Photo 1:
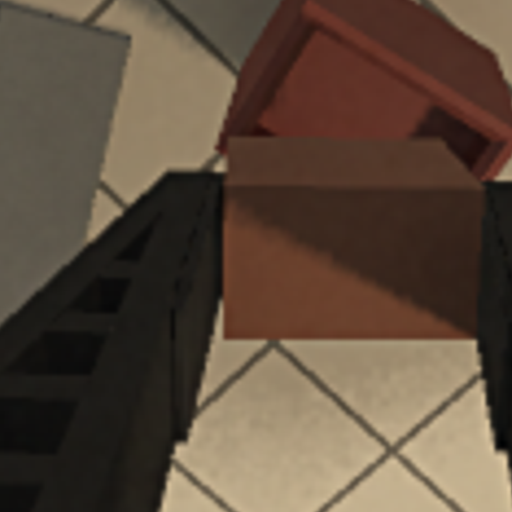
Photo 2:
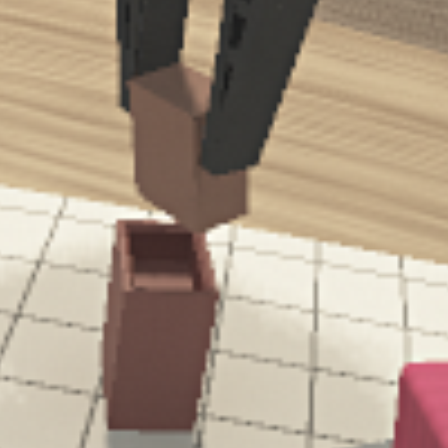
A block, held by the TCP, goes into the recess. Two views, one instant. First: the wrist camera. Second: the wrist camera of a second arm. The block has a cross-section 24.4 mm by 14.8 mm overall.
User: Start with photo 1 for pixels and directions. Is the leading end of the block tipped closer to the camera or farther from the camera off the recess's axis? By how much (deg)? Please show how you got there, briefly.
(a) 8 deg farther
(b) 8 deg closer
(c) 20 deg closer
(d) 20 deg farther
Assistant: If it were straight, the block would be seen about 20° from end-on
It's seen about 12° from end-on
Its rear end leans 20 - 12 = 8° closer to the camera, so its leading end points farther from the camera
So: a
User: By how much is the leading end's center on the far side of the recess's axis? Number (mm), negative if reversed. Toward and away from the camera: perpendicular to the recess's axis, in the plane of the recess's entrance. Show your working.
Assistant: Photo 1: leading end at [333, 202], recess at [369, 143]
Photo 2: leading end at [191, 203], recess at [165, 254]
Let g be the gap along the axis, d the offset away from photo 1's camera, and s the offset to the right in photo 1
s ≈ -4.1 mm
In photo 1 it looks 6.6 mm out along the axis: 0.3 g + 0.95 d + 0.04 s = 6.6
In photo 2 it looks 12.9 mm out along the axis: 0.84 g + 0.35 d + 0.4 s = 12.9
Solving: g = 16.5 mm, d = 1.9 mm
So: 1.9
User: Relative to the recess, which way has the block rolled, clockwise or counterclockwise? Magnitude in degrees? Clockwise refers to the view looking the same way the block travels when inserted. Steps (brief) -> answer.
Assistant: Across its leading end, its midline runs from [227, 200] to [438, 203]
Matched to the recess, that would run from [243, 147] to [422, 255]
So it's rolled about 30° counterclockwise
So: 30 deg counterclockwise
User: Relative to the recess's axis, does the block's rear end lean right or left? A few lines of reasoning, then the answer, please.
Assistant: Leading end at [333, 202]
30 mm back along its center line: [353, 264]
If it were straight, that would be at [327, 309]
The difference has a component of 24.6 px right
At about 10.53 px/mm, that's 24.6 / 10.53 = 2.3 mm
Its rear end leans asin(2.3 / 30) = 4° that way, so its leading end points left
So: Right
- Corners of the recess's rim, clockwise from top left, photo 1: [316, 32], [493, 143], [420, 248], [246, 143]
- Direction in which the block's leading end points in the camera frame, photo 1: [-0.09, -0.22, 0.97]
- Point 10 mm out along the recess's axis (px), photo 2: [170, 220]
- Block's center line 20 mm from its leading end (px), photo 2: [188, 128]
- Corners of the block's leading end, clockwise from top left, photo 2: [136, 193], [185, 173], [248, 213], [197, 236]
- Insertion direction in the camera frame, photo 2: [-0.11, 0.81, 0.58]
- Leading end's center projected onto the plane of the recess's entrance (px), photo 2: [182, 261]
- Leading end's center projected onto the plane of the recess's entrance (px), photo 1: [336, 157]
